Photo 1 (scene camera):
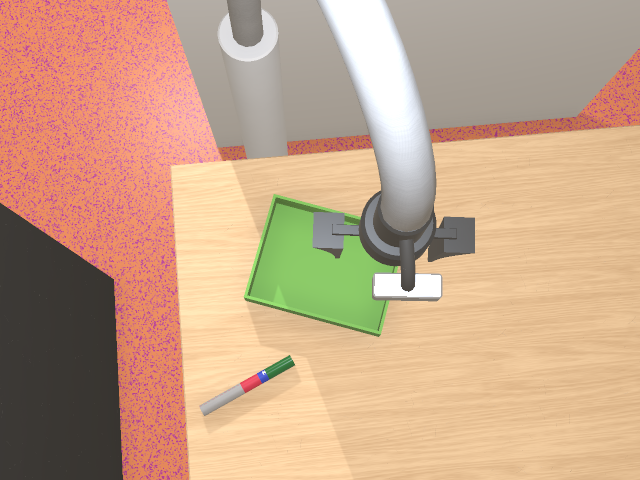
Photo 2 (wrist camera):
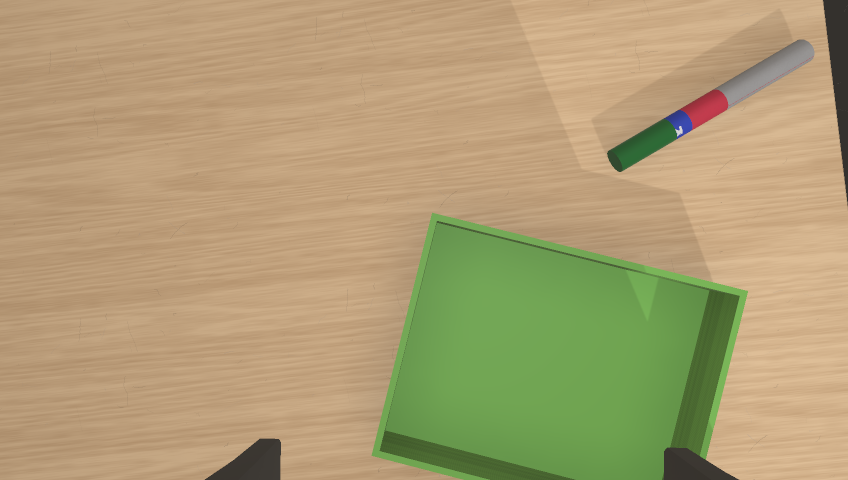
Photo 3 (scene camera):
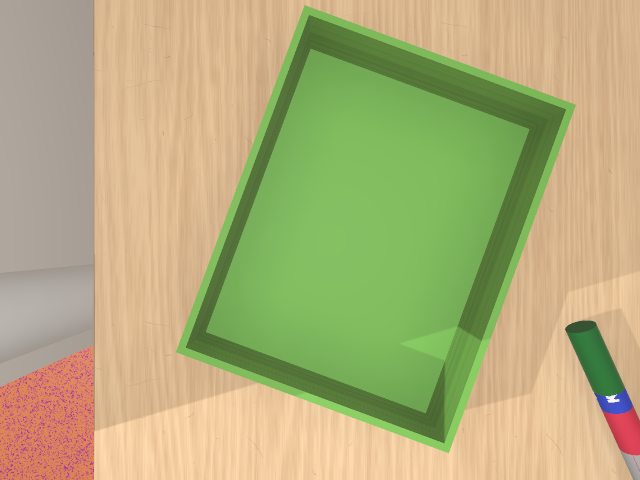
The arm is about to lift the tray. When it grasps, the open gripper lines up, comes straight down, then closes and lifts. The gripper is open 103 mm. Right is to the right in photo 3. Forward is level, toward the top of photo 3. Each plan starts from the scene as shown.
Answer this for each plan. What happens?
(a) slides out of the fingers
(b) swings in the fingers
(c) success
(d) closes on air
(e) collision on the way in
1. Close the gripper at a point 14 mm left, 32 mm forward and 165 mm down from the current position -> d
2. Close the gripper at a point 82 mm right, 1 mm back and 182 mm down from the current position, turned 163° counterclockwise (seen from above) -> e
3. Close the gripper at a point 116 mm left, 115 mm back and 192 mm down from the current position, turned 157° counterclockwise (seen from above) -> c
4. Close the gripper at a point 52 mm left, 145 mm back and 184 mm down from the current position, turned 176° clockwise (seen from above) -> c
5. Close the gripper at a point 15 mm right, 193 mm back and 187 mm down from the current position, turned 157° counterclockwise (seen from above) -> d
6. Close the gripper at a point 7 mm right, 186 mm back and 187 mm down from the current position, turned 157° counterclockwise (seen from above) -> e
